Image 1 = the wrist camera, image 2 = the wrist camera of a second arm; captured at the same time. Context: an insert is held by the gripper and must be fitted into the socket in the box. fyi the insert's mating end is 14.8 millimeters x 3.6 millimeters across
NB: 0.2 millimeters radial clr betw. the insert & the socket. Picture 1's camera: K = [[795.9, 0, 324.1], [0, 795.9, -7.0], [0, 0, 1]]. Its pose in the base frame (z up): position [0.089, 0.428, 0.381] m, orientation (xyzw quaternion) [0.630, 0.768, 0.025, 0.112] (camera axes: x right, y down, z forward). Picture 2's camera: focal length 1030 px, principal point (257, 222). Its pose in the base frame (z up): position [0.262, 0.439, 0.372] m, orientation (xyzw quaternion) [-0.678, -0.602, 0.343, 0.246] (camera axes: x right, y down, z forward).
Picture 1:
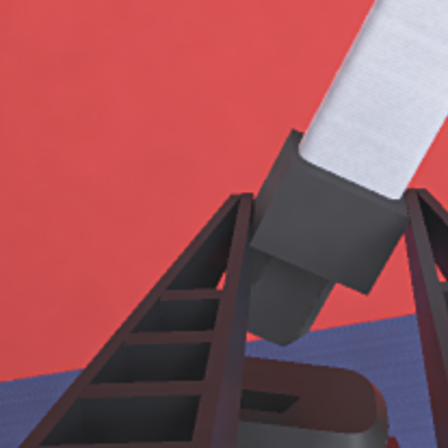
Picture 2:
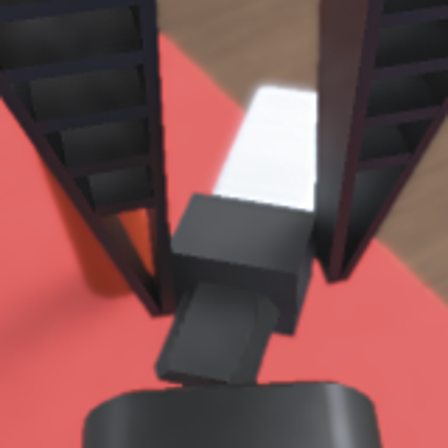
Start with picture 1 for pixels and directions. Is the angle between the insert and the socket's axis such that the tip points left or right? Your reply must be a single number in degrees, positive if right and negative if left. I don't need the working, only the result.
-17.4
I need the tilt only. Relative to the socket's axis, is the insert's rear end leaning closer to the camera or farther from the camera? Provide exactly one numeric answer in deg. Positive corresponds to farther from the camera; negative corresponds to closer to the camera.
4.0
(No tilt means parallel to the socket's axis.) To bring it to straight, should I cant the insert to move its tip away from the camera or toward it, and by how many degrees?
Tip away from the camera, 4.0°
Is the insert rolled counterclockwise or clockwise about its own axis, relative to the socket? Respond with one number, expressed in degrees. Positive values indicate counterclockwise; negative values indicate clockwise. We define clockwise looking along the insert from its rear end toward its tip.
0.1
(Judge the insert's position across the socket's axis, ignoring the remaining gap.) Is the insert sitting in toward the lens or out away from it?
out
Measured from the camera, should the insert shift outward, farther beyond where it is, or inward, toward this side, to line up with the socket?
Inward
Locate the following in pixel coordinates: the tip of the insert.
(261, 332)
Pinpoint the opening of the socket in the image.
(251, 399)
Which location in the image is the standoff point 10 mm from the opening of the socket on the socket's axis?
(260, 347)
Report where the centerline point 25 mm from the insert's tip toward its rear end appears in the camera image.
(331, 205)
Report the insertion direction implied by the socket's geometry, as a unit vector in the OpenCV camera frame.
[-0.16, 0.95, 0.27]
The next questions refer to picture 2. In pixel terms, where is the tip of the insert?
(198, 382)
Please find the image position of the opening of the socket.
(197, 406)
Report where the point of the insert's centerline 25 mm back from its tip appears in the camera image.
(244, 260)
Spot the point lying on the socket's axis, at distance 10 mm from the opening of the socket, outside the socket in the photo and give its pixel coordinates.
(195, 344)
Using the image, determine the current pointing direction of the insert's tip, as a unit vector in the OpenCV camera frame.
[-0.24, 0.64, -0.73]
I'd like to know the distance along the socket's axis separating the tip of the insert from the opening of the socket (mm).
8
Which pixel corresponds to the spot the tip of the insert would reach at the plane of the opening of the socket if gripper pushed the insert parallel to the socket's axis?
(200, 432)
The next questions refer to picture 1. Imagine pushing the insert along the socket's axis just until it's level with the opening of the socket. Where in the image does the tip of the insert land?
(254, 373)
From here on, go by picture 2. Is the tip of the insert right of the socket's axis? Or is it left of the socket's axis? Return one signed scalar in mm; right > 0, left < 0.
0
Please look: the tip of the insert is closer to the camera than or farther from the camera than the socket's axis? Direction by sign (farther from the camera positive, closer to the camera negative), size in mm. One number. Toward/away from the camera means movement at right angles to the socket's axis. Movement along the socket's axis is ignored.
6
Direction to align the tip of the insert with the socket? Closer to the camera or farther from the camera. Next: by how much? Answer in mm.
6 mm closer
